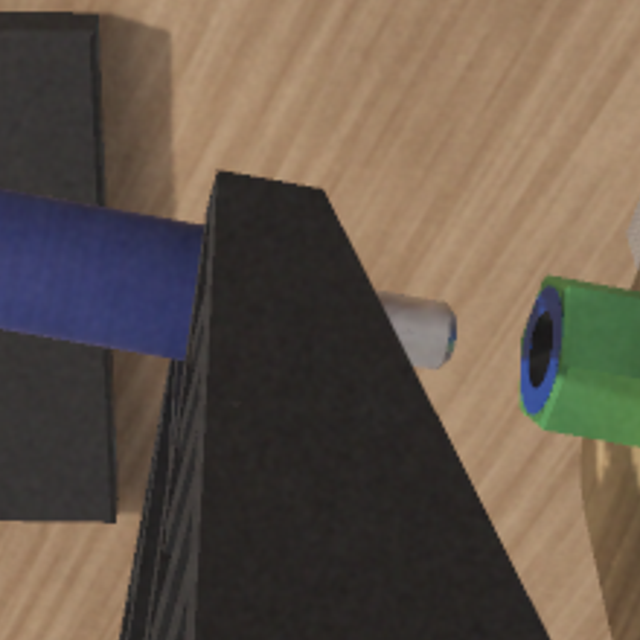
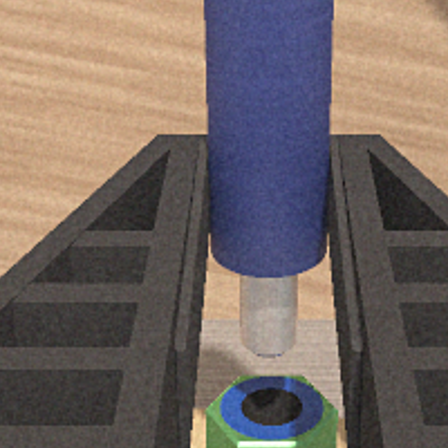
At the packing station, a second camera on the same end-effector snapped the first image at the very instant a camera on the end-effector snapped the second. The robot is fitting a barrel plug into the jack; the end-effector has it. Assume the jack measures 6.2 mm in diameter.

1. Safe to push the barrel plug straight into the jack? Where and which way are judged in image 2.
Yes. It's lined up and straight, so push it straight in.
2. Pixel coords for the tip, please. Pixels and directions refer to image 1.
(450, 337)
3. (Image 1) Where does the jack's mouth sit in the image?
(541, 349)
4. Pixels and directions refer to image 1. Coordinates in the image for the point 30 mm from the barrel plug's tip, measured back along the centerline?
(82, 272)
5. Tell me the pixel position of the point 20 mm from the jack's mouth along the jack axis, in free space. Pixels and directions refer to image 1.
(299, 305)
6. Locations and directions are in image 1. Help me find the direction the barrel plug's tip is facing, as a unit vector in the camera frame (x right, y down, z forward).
[0.98, 0.19, 0.08]
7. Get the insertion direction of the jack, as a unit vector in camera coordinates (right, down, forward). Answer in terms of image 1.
[0.98, 0.19, 0.07]
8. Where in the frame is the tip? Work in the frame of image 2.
(268, 345)
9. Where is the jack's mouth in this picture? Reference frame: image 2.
(271, 406)
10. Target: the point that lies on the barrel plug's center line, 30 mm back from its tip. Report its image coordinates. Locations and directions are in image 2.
(268, 54)
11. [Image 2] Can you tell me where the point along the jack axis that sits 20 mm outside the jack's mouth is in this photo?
(272, 232)
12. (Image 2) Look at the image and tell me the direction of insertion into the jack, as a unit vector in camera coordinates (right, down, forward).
[0.00, 0.89, 0.46]
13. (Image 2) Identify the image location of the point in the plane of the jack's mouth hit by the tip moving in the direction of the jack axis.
(268, 408)
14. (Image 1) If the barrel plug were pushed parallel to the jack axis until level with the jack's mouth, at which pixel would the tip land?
(540, 354)
